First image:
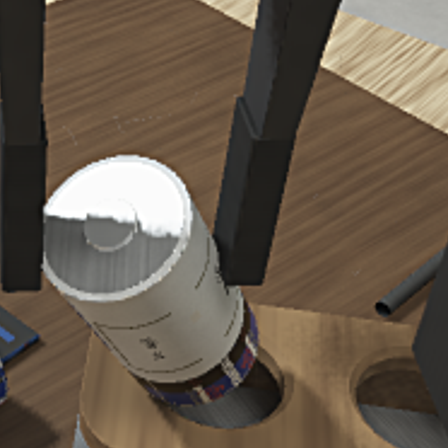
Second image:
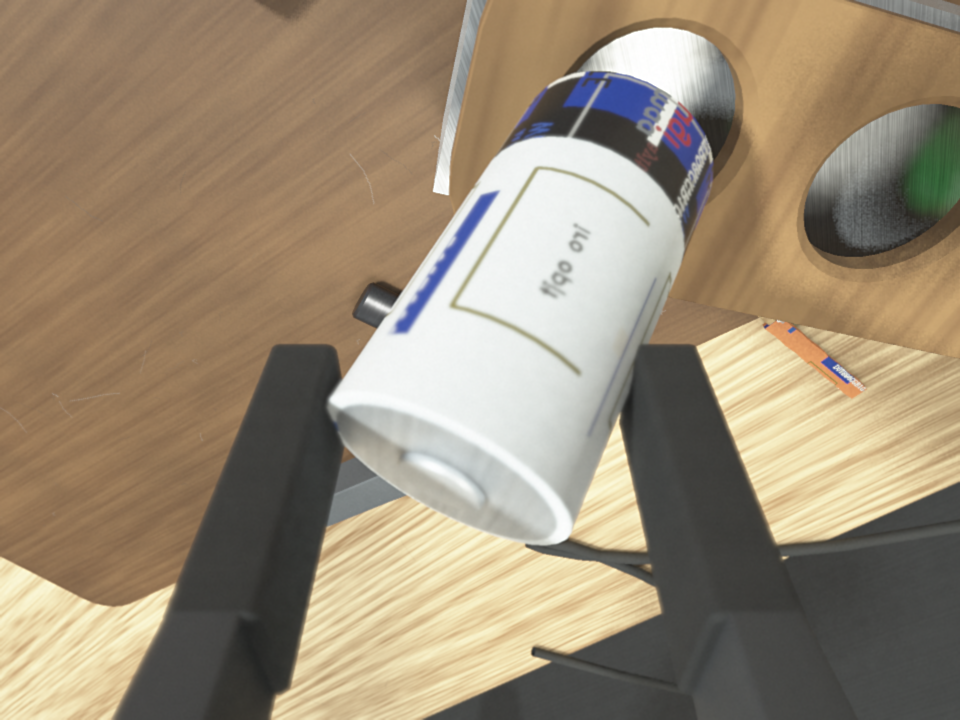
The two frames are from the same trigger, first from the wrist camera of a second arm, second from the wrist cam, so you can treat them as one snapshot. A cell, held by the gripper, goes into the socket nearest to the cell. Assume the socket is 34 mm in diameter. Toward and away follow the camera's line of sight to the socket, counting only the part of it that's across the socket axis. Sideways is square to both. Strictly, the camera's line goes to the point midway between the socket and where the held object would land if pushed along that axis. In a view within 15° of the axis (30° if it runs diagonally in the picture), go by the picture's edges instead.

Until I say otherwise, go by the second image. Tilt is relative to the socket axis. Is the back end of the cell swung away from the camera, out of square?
Yes
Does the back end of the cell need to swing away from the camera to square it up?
No
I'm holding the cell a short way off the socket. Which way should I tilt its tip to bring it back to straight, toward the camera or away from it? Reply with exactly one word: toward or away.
away
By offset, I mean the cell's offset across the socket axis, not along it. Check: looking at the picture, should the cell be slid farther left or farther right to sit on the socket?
Farther right
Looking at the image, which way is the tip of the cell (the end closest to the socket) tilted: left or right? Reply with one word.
right
